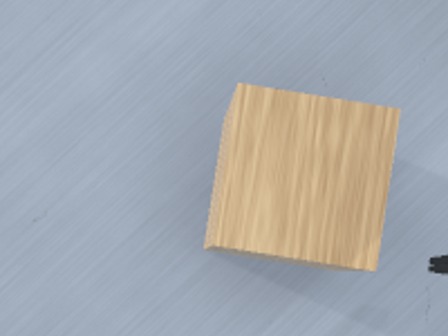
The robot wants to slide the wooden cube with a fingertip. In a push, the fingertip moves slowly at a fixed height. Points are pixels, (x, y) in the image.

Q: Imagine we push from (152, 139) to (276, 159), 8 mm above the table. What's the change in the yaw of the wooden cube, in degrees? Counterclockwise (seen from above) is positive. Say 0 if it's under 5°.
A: -19
